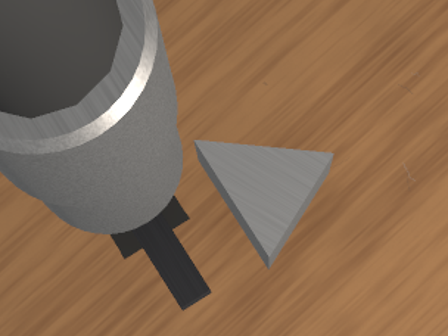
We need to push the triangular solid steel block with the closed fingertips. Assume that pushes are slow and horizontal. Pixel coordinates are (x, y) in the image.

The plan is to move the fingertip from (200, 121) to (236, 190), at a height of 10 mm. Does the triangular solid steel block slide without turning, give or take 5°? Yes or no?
No
